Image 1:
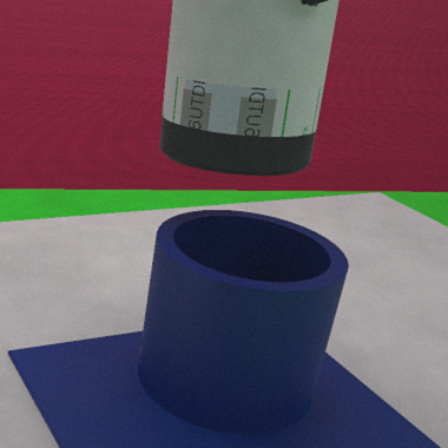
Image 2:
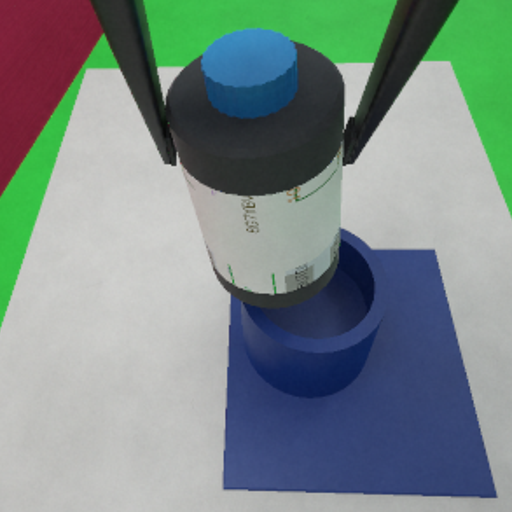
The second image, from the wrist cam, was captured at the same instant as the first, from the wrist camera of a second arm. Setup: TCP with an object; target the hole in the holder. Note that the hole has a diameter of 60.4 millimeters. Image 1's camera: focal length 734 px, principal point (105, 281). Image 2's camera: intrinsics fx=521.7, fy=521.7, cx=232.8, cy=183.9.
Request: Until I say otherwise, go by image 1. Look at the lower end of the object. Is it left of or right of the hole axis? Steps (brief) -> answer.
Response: Leading end at (233, 158), hole at (251, 245)
Gap along the axis ≈ 28.8 mm
Pushed straight in, it lands at (220, 226)
Its miss has a component of 33.4 px left
Scale that way ≈ 2.56 px/mm
Offset = 33.4 / 2.56 = 13.0 mm
Final answer: Left
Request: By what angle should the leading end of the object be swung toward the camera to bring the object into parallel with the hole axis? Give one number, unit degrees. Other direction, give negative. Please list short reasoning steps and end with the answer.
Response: If it were straight, the object would be seen about 74° from end-on
It's seen about 78° from end-on
Its upper end leans 78 - 74 = 4° away from the camera, so its leading end points toward the camera
Final answer: -4
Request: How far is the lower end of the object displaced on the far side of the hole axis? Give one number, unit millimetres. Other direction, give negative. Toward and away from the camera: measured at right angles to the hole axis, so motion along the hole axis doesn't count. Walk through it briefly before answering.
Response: Image 1: leading end at (233, 158), hole at (251, 245)
Image 2: leading end at (274, 252), hole at (312, 281)
Let g be the gap along the axis, d the offset away from image 1's camera, and s the offset to the right in image 1
s ≈ -13.1 mm
In image 1 it looks 32.1 mm out along the axis: 0.92 g + 0.38 d + 0.01 s = 32.1
In image 2 it looks -18.9 mm across the axis (right is positive): -0.9 d + 0.44 s = -18.9
Solving: g = 29.0 mm, d = 14.6 mm
Final answer: 14.6
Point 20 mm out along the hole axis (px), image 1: (261, 197)
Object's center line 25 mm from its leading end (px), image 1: (242, 92)
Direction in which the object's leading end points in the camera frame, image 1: [-0.06, 0.92, 0.38]
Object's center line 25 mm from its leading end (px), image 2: (270, 219)
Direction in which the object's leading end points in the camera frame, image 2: [0.13, 0.64, 0.75]
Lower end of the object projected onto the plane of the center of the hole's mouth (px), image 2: (273, 283)
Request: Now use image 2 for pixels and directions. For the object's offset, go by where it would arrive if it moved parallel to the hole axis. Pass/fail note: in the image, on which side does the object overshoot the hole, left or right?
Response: Left
